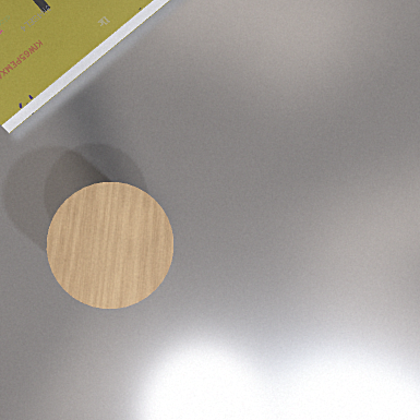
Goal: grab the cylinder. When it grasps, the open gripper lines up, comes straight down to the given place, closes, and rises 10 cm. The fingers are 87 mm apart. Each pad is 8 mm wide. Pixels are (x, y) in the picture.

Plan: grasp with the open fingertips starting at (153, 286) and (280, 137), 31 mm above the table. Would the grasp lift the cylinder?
No
